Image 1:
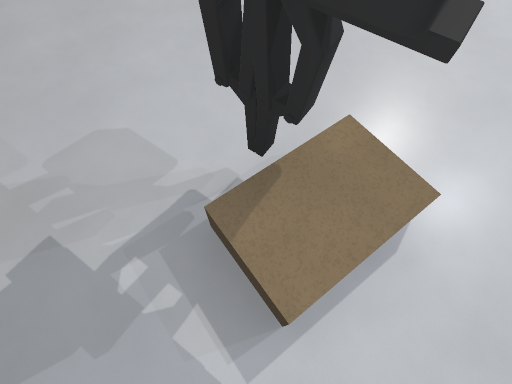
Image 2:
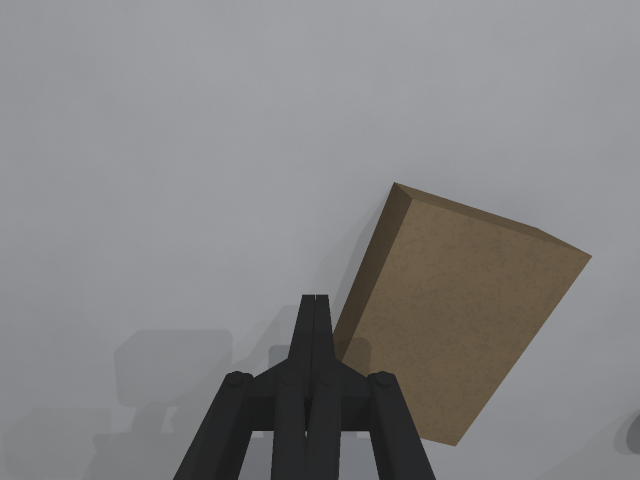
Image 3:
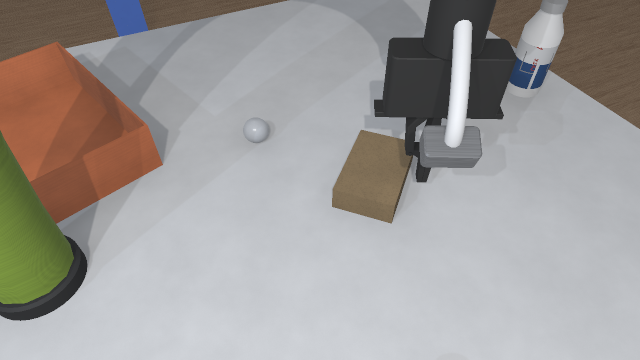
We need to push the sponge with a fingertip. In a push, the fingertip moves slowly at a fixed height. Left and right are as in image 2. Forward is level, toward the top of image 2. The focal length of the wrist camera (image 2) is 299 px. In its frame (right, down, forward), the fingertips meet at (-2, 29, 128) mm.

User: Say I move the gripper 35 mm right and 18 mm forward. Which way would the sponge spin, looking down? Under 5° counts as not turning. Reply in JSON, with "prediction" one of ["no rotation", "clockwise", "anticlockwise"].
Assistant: {"prediction": "clockwise"}

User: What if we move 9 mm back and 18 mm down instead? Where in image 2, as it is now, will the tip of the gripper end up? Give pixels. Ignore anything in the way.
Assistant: (316, 302)

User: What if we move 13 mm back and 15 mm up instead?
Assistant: (314, 356)

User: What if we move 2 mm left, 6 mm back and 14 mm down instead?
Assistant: (311, 301)

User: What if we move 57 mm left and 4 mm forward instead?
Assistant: (181, 299)

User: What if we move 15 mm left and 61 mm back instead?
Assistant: (285, 409)
